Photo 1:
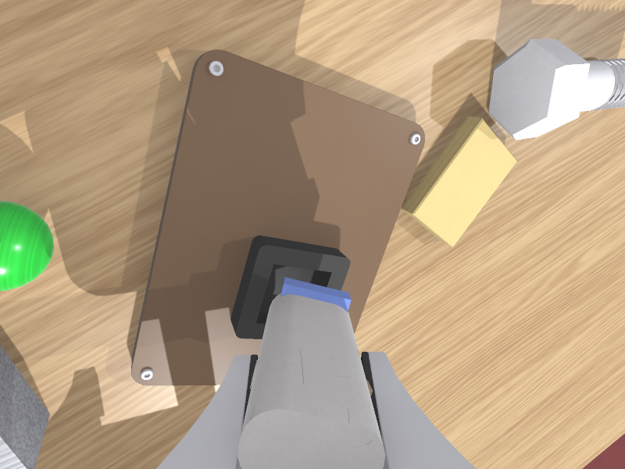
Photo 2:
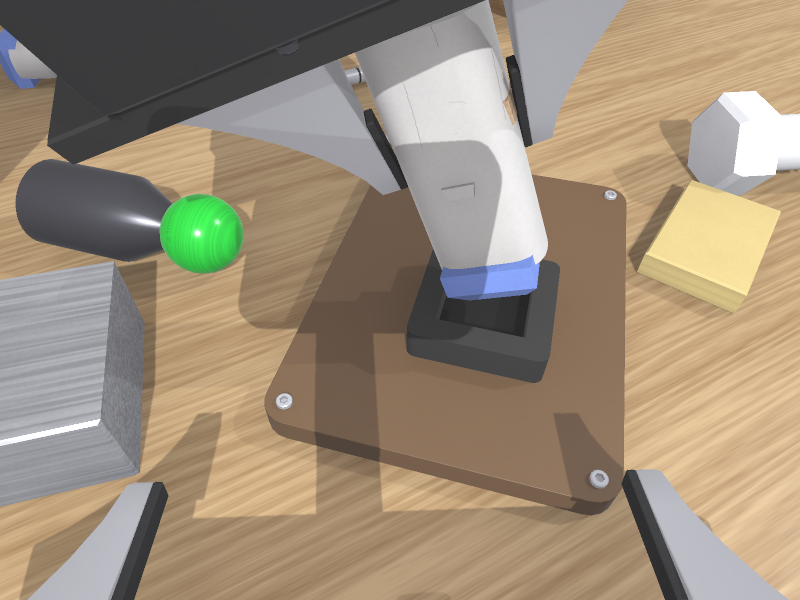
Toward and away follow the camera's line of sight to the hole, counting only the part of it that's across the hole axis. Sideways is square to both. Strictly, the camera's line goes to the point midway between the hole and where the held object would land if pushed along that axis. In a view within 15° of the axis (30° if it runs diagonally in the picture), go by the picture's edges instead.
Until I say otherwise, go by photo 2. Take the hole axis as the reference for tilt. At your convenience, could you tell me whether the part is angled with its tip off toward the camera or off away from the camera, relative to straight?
Toward
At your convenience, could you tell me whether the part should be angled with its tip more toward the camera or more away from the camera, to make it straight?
Away
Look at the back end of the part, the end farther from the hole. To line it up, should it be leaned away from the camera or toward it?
Toward it
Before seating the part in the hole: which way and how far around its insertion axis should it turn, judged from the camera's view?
clockwise 2°
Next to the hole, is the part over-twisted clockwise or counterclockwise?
counterclockwise
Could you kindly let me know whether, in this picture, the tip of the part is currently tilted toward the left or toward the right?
The tip is tilted toward the right.
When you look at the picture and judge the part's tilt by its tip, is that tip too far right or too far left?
The tip is too far right.
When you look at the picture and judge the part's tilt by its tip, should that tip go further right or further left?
The tip should go further left.
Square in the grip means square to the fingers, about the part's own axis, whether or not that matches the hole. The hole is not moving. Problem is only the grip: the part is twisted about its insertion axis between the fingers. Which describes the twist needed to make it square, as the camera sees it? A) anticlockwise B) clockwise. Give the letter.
A
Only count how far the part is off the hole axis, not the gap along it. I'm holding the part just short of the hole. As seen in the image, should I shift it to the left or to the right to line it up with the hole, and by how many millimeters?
To the left, 2.7 mm
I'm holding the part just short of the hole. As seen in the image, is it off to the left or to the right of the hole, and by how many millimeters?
To the right, 2.7 mm
